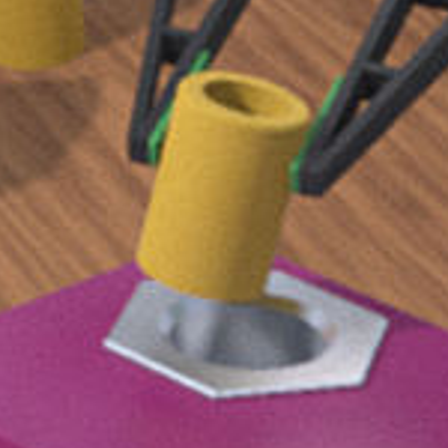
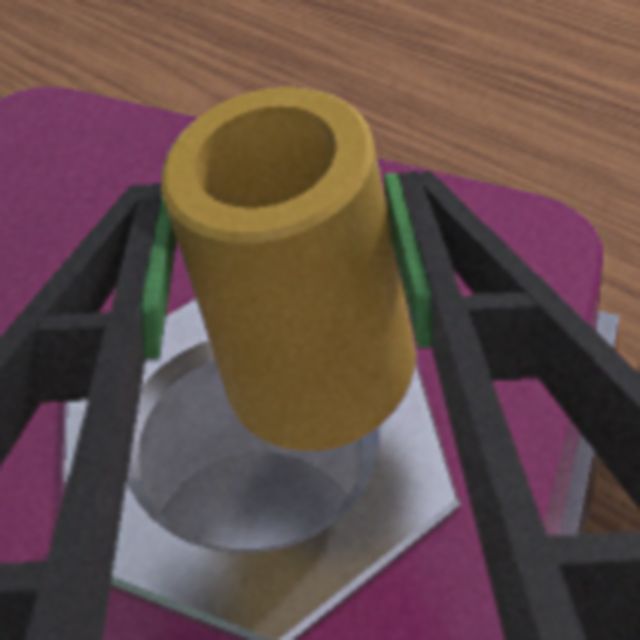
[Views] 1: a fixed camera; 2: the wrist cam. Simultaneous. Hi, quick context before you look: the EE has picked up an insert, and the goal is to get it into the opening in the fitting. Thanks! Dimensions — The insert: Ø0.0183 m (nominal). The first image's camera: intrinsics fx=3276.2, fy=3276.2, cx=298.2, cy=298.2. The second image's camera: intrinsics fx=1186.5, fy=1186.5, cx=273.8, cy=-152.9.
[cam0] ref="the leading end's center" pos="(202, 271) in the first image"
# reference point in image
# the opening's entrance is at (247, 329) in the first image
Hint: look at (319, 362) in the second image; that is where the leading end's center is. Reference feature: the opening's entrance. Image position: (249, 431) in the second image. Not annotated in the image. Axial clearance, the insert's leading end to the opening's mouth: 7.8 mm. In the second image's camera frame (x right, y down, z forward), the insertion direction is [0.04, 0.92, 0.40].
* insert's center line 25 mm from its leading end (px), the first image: (244, 105)
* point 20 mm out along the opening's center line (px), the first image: (257, 196)
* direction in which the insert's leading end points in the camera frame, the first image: [-0.24, 0.89, 0.40]
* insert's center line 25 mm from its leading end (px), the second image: (267, 163)
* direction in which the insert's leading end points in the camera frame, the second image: [0.19, 0.87, 0.46]
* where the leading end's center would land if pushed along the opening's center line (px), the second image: (320, 421)
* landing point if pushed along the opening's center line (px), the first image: (198, 321)
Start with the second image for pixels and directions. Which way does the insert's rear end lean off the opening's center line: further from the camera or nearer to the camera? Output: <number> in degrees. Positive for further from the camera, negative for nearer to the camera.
-4
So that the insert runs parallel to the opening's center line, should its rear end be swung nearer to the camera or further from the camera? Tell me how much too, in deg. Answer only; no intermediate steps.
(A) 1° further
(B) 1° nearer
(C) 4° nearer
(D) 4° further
D
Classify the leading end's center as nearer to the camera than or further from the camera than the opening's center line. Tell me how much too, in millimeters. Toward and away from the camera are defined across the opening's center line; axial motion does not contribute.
further, 1 mm
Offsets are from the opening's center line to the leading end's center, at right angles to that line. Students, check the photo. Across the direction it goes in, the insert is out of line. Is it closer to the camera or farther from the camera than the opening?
Farther
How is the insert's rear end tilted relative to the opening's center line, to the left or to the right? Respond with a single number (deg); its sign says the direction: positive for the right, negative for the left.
-9
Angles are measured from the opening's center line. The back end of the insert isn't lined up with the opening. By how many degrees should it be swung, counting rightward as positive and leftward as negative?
+9°
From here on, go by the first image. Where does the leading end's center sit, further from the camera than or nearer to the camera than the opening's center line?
further
